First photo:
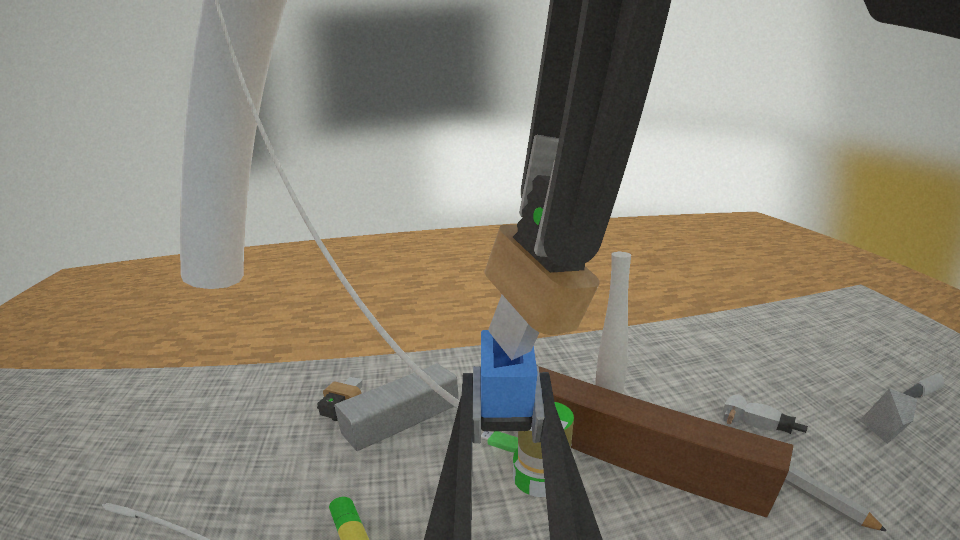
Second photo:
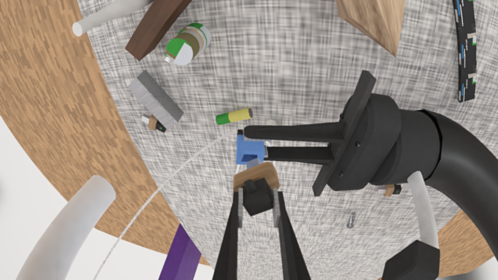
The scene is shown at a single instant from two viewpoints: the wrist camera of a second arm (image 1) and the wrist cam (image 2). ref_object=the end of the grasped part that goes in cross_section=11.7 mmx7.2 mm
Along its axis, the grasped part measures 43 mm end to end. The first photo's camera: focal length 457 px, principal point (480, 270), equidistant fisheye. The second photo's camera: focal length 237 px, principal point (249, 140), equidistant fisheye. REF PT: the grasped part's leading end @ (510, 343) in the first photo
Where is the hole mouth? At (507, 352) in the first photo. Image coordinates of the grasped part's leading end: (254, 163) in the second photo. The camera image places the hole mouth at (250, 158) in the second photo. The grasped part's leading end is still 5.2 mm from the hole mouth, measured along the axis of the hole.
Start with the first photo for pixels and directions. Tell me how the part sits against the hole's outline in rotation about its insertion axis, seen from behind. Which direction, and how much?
Counterclockwise, 30 degrees
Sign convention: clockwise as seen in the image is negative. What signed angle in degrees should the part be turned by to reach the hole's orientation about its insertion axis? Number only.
-30
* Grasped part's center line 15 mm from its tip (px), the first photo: (530, 296)
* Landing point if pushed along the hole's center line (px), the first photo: (509, 358)
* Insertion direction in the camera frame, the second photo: [-0.02, -0.68, 0.73]
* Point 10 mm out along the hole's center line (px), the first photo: (509, 322)
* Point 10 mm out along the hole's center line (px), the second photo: (250, 169)
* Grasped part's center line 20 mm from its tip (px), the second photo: (255, 181)
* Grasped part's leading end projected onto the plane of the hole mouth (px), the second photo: (253, 158)
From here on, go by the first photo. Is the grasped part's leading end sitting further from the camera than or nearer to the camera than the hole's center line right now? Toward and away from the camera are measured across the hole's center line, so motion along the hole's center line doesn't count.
Nearer
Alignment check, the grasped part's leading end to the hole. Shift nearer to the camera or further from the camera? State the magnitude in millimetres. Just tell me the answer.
3 mm further
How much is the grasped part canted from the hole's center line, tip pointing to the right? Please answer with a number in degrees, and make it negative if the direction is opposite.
-16
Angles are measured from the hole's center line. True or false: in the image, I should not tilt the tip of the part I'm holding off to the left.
True
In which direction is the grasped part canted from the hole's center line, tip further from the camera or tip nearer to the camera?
Nearer
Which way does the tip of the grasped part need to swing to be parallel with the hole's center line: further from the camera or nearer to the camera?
Further
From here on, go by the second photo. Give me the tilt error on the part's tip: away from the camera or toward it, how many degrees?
Away from the camera, 16°
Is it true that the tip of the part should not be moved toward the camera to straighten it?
No
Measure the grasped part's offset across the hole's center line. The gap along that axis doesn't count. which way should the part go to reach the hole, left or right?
left
